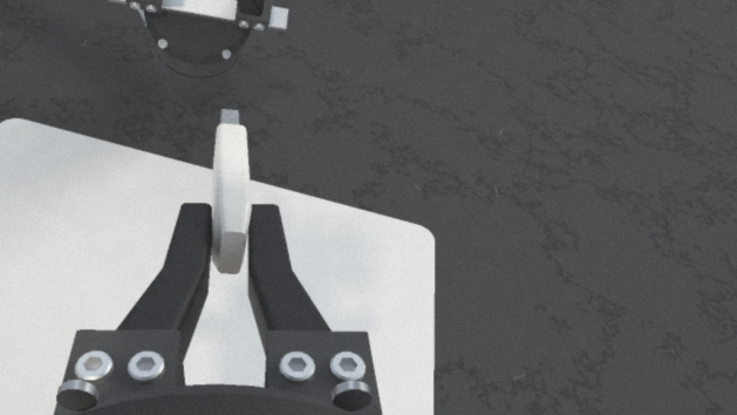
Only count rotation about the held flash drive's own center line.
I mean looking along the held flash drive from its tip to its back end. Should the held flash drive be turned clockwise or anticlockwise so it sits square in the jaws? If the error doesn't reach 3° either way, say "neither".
clockwise
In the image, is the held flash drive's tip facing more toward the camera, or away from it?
away
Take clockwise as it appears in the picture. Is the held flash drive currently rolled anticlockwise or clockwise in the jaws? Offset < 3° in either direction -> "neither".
clockwise
